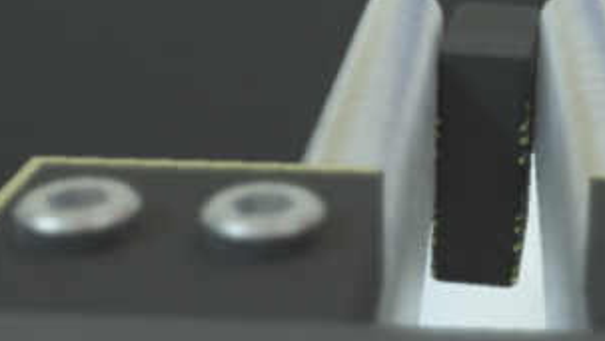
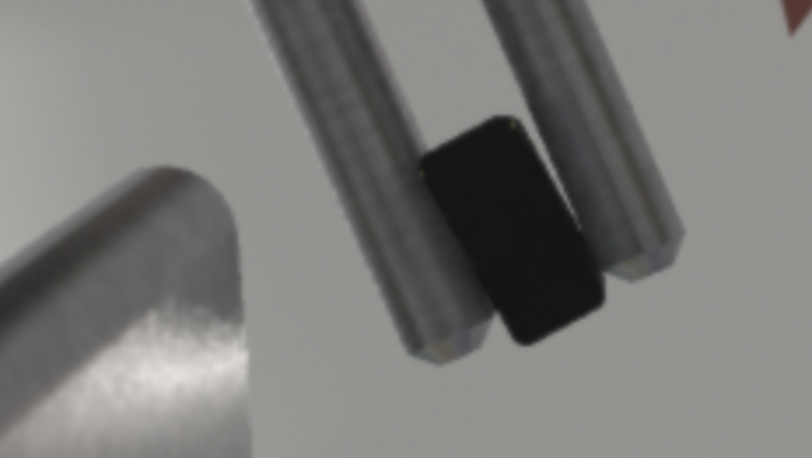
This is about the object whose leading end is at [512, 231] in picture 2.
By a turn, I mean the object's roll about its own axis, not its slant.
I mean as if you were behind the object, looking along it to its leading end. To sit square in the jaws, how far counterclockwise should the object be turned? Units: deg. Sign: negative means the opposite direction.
5

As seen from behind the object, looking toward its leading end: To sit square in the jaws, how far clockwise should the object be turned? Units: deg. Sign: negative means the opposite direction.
-5

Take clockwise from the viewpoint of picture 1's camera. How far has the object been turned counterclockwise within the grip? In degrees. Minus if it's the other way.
-5

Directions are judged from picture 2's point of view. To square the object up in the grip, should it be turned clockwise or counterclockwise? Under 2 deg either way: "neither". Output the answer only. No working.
clockwise
